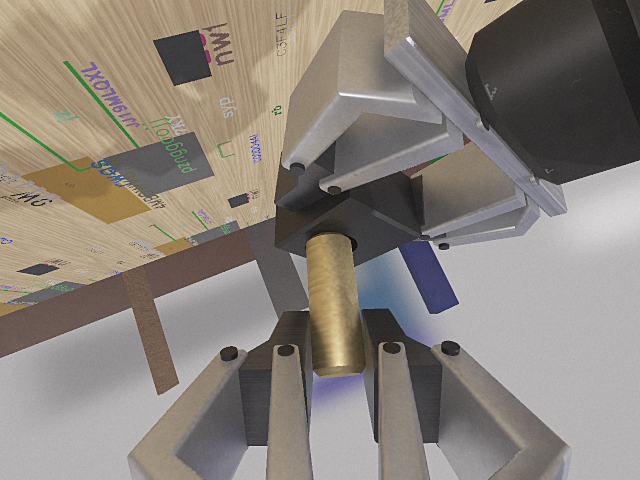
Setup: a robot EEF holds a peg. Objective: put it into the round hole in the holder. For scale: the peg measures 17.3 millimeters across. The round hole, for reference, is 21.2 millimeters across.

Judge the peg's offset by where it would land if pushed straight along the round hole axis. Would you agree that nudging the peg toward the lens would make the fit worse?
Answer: Yes
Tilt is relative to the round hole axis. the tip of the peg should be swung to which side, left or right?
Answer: right
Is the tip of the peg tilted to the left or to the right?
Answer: The tip is tilted to the left.
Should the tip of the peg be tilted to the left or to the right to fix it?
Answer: The tip should be tilted to the right.
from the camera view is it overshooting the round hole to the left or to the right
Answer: to the left
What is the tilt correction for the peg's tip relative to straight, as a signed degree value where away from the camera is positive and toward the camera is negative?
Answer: +2°
